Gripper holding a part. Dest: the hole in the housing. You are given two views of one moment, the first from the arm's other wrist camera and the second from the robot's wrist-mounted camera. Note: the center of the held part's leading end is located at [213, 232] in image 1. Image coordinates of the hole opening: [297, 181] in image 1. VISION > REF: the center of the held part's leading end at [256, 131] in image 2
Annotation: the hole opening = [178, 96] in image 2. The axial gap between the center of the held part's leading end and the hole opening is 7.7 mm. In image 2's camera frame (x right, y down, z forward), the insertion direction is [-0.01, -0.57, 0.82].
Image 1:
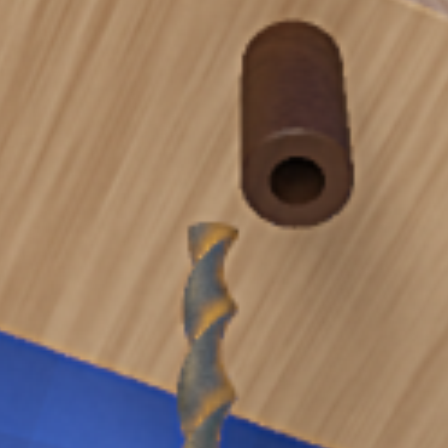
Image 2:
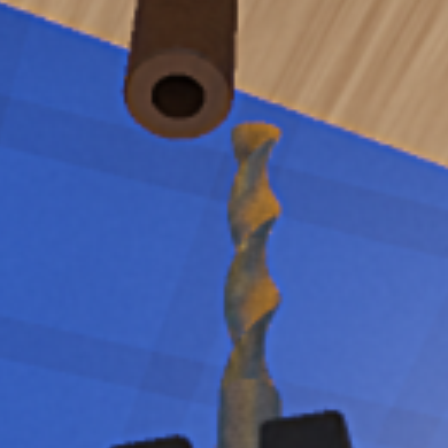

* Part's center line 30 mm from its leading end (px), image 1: [205, 436]
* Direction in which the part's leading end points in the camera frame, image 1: [0.00, -0.50, 0.86]
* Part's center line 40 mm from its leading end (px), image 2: [249, 430]
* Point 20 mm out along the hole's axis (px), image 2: [166, 218]
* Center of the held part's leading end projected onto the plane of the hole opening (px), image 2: [257, 88]
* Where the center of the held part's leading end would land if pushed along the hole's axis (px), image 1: [214, 190]
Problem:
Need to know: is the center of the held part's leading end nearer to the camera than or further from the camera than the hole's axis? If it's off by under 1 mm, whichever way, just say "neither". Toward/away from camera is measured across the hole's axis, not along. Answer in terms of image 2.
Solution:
Nearer
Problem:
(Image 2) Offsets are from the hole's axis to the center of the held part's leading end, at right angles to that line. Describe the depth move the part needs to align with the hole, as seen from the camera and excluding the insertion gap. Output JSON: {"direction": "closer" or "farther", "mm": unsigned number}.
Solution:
{"direction": "farther", "mm": 2}
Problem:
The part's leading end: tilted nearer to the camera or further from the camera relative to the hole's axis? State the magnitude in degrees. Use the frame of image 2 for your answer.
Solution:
0°
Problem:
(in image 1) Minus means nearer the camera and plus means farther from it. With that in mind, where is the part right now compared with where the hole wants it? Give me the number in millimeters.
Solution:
+1 mm
